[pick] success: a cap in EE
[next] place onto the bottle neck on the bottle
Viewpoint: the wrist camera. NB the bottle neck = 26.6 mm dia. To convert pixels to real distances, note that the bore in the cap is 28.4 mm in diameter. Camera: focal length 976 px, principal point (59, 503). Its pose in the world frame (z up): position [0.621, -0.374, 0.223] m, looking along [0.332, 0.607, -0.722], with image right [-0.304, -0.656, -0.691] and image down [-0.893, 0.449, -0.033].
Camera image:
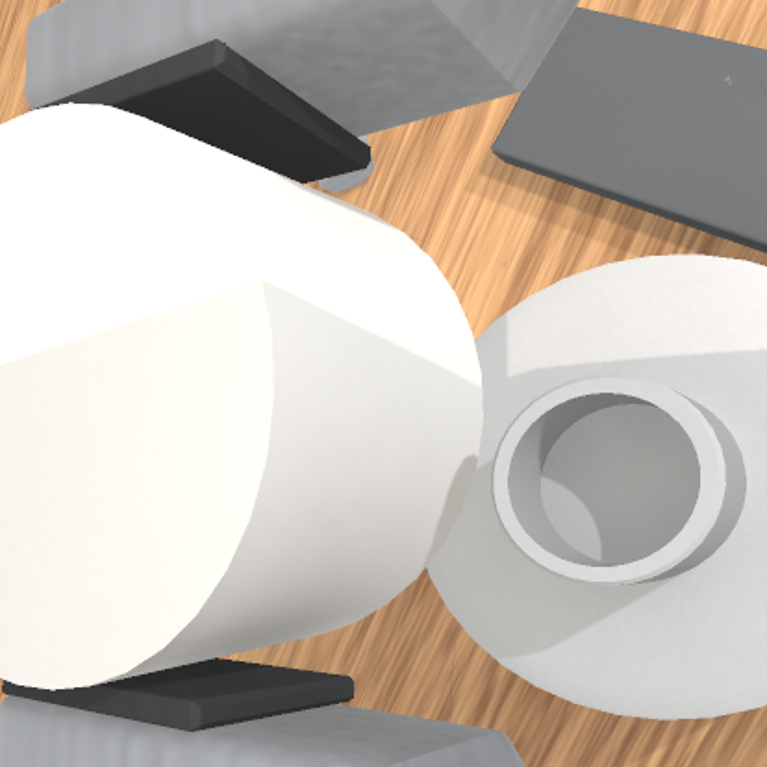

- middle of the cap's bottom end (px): (264, 420)
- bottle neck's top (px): (598, 479)
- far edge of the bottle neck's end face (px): (495, 461)
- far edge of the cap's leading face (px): (105, 393)
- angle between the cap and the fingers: 91 degrees
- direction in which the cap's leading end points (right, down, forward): [0.70, -0.02, 0.72]
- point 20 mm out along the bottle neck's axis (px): (545, 470)
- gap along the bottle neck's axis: 74.1 mm
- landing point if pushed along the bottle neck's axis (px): (579, 476)
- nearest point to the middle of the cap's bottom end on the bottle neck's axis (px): (291, 426)

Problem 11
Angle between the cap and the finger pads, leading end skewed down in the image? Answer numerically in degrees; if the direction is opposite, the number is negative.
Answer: -4

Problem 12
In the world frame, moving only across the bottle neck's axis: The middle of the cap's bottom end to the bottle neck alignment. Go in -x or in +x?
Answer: -x

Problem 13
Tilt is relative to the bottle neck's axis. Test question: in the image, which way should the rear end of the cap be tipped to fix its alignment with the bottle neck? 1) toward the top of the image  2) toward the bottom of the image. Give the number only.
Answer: 1

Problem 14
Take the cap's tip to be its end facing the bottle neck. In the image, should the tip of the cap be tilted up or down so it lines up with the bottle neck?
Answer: down

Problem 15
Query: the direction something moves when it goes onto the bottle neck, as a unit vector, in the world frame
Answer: [0.00, 0.00, -1.00]

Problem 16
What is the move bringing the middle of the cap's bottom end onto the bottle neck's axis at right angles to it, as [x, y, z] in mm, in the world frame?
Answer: [-1.4, -1.8, 0.0]

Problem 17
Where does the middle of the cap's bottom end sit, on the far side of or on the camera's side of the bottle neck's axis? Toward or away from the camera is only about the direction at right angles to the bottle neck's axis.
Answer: far side

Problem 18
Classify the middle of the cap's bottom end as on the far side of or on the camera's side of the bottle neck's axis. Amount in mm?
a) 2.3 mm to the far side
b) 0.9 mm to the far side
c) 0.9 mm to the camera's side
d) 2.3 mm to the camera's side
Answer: a

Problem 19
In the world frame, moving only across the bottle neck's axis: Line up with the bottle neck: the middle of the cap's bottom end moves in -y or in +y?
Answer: -y

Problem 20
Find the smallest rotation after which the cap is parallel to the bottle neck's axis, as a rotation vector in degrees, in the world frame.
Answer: [2, 2, 0]
